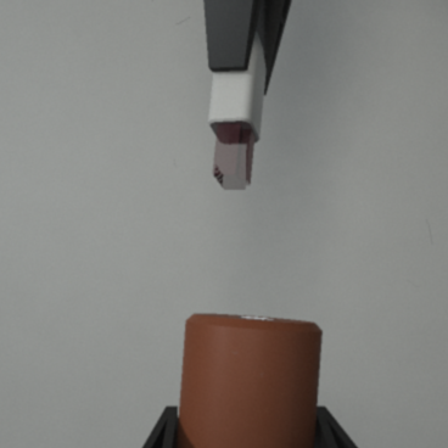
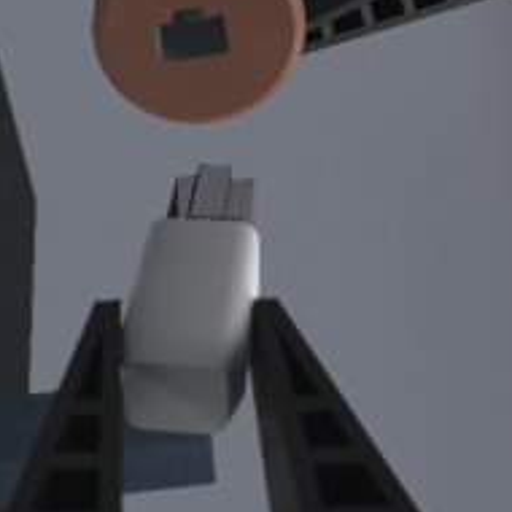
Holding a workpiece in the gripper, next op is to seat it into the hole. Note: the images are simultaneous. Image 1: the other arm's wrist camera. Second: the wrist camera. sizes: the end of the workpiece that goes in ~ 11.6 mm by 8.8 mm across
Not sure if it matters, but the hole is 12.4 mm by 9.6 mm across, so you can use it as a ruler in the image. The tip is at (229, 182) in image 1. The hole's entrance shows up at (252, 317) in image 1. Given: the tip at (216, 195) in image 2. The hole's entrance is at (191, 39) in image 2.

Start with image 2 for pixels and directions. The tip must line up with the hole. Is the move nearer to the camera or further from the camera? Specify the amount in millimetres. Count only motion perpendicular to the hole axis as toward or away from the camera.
9.0 mm nearer
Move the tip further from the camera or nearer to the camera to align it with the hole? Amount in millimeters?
9.0 mm nearer
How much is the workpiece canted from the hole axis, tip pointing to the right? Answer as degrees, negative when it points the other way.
9
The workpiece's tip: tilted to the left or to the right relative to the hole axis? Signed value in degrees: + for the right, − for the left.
9
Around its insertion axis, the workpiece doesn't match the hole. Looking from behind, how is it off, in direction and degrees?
Clockwise by 8°
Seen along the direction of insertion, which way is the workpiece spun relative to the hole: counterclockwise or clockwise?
It's spun clockwise.
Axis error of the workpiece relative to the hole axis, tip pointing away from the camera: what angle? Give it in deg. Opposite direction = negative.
-1
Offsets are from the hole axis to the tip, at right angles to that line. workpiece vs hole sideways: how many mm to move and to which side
1.8 mm, left
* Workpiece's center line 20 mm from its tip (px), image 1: (235, 117)
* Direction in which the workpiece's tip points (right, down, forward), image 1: [-0.10, 0.98, -0.17]
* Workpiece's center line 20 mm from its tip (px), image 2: (200, 277)
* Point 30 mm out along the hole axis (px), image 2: (197, 121)
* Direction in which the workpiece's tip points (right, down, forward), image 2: [0.16, -0.43, 0.89]
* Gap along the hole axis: 37.3 mm
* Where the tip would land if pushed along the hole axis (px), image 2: (206, 84)
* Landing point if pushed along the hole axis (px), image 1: (219, 315)
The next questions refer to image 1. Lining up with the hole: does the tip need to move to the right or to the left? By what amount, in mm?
9.2 mm right
